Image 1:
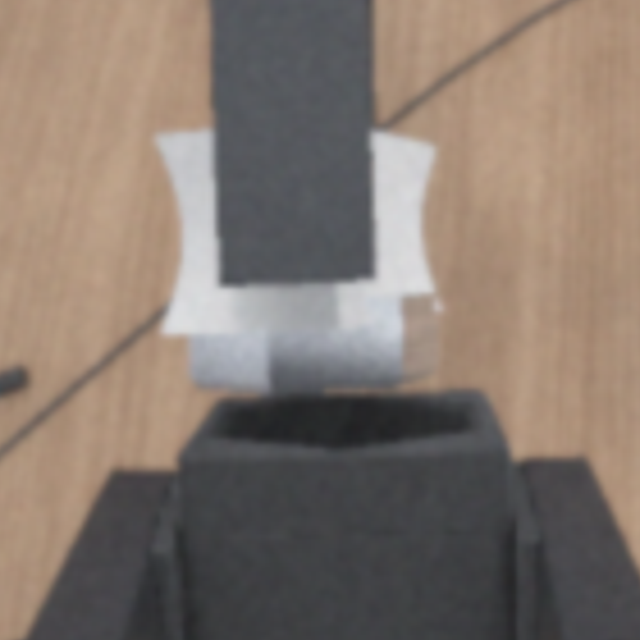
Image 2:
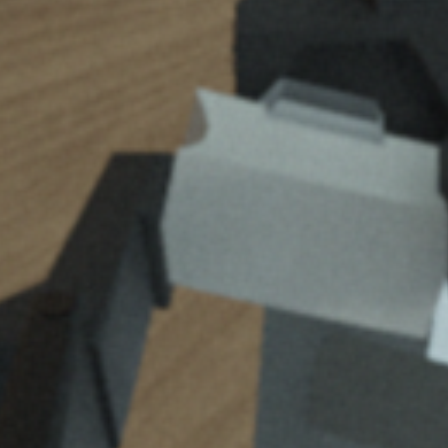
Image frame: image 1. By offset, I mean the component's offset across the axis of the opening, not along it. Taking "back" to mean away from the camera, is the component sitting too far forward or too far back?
too far back
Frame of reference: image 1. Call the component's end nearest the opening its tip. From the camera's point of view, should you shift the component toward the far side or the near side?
The near side
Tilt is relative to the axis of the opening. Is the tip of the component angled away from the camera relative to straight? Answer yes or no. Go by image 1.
no
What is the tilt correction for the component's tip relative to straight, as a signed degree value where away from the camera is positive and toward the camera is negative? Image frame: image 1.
+4°
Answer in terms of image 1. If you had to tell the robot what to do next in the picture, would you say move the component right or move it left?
I'd say move it right.
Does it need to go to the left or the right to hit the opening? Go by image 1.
right
